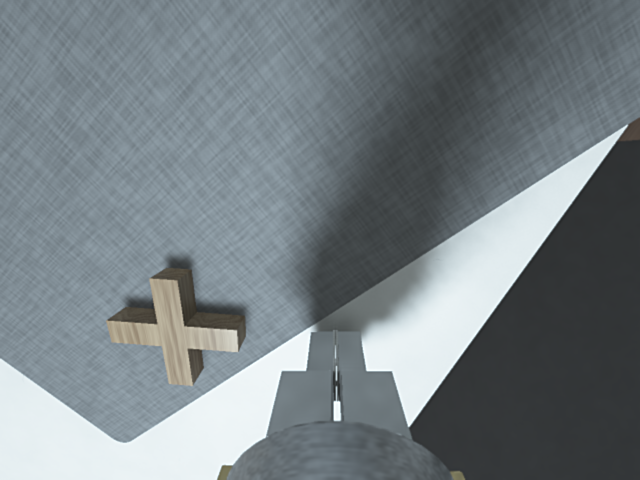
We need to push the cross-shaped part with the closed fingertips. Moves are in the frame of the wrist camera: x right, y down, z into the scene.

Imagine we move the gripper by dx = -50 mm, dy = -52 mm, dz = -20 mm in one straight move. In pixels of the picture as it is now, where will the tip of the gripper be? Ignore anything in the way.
(245, 263)

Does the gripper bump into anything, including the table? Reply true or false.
false
